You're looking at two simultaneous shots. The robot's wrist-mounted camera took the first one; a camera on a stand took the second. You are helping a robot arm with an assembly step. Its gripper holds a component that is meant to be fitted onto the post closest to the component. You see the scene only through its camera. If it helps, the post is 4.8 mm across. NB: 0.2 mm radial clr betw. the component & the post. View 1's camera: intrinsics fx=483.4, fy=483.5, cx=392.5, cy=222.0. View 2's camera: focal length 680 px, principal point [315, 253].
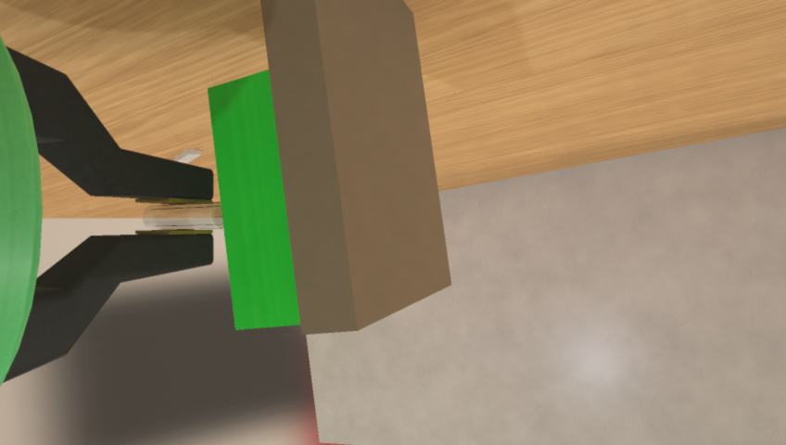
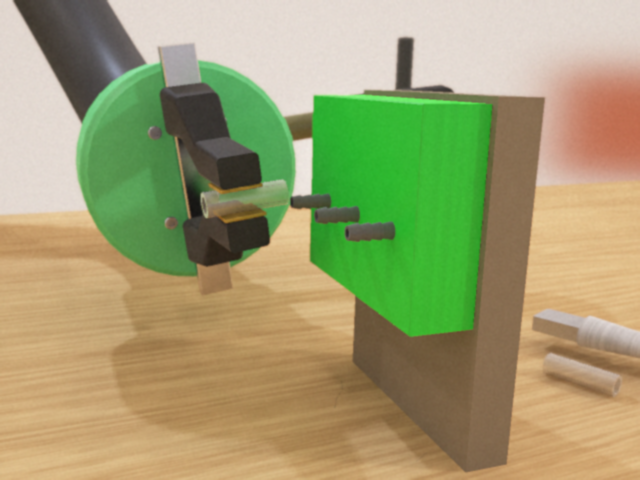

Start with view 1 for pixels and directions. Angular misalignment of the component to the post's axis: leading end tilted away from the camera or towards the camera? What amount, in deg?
Towards, 3°
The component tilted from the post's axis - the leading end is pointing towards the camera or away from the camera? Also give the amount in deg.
Towards, 3°
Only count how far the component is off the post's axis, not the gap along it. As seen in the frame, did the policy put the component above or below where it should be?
Below
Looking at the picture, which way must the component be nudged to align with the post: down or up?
Up
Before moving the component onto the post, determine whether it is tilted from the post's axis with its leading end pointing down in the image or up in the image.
Down
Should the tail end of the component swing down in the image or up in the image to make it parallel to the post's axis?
Down
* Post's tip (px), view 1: [225, 201]
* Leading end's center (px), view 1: [220, 215]
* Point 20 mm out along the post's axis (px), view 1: [169, 213]
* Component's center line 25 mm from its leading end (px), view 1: [154, 217]
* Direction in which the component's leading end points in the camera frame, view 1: [0.92, -0.02, -0.39]
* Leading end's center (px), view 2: [285, 191]
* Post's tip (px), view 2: [291, 202]
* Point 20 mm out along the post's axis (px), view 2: [227, 204]
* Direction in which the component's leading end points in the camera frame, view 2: [0.92, -0.19, 0.34]
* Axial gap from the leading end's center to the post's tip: 2.1 mm
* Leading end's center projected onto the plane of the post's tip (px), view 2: [291, 191]
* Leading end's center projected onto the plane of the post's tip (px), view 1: [226, 214]
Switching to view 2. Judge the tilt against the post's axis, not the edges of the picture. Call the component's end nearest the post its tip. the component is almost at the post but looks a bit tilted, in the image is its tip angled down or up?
its tip is angled up.
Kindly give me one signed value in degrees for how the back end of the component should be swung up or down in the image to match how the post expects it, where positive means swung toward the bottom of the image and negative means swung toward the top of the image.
-7°
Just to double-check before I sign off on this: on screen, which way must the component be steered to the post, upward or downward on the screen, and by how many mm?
Downward, 3.3 mm
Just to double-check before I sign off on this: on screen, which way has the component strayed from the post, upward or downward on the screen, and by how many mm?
Upward, 3.3 mm
